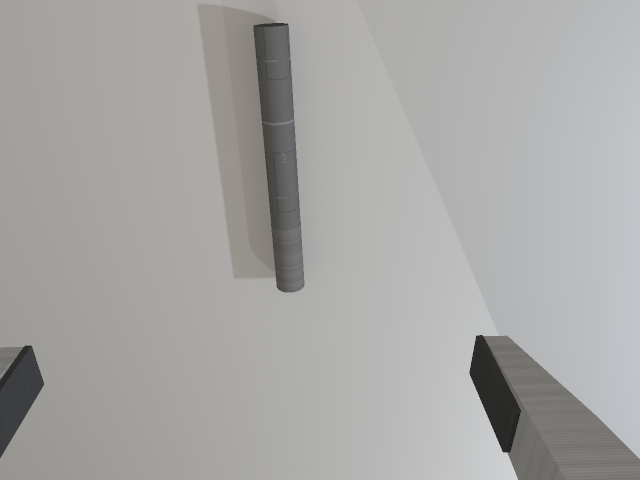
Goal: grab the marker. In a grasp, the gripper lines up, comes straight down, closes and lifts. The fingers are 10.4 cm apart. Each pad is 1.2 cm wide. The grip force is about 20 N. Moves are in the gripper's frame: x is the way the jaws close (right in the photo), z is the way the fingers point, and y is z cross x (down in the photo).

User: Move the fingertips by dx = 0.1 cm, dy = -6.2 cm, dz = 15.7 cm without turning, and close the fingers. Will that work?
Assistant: Yes.

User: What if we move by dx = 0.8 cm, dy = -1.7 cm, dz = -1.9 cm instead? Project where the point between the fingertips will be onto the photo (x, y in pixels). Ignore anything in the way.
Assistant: [290, 357]

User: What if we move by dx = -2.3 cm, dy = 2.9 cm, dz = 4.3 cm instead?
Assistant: [203, 341]

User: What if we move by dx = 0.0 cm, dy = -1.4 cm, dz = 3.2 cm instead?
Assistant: [263, 243]

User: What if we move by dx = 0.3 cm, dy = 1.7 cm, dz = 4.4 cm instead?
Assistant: [279, 309]

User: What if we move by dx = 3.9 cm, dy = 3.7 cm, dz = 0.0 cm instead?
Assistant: [405, 459]

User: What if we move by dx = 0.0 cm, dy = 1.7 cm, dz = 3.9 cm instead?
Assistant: [269, 317]

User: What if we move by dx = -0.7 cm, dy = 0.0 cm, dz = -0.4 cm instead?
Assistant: [228, 370]

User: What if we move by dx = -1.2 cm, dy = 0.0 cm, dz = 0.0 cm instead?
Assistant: [208, 360]
